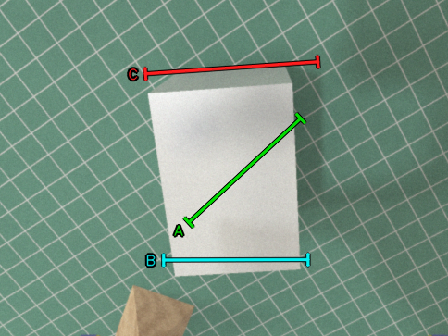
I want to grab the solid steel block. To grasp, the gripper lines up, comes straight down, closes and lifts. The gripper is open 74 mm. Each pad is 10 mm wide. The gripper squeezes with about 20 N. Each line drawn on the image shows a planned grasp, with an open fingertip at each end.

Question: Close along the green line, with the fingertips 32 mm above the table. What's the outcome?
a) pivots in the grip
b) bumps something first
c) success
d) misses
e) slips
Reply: b
